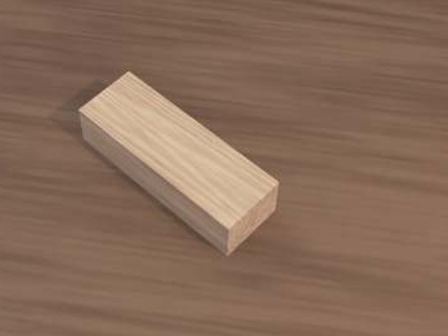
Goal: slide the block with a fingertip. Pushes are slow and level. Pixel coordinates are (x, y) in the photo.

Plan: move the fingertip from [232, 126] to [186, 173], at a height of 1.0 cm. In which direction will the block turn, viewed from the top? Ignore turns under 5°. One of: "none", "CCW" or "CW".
CW
